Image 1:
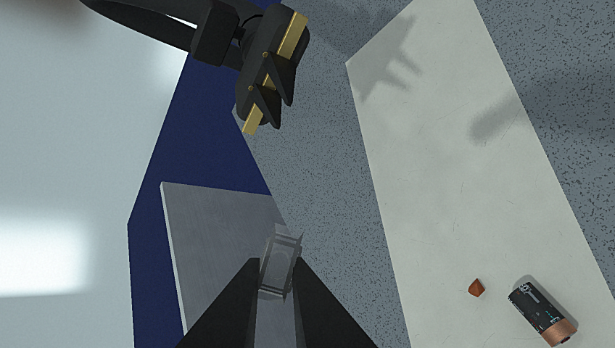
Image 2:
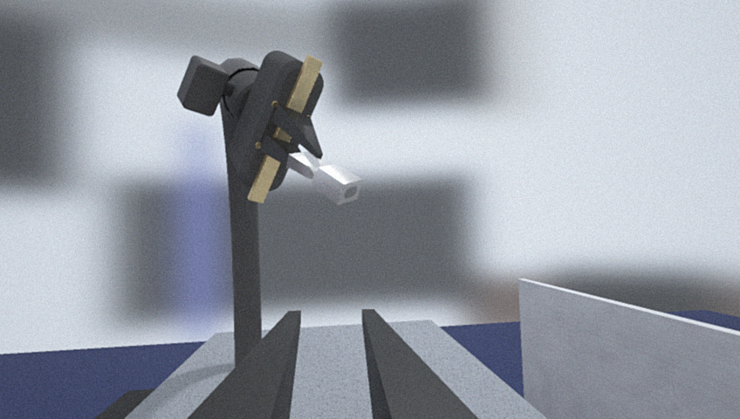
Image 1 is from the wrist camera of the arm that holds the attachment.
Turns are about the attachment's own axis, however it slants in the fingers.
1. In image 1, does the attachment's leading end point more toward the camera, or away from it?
away
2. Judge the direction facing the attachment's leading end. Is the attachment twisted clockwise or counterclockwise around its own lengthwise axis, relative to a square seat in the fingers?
counterclockwise
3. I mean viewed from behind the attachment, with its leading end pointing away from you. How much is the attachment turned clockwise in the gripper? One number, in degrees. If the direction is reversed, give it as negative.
16
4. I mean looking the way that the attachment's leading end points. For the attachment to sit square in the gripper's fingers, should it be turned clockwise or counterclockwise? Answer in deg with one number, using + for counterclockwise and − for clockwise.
16
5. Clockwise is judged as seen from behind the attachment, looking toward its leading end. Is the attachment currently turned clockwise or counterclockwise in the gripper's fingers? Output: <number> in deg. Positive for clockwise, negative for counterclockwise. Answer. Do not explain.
16
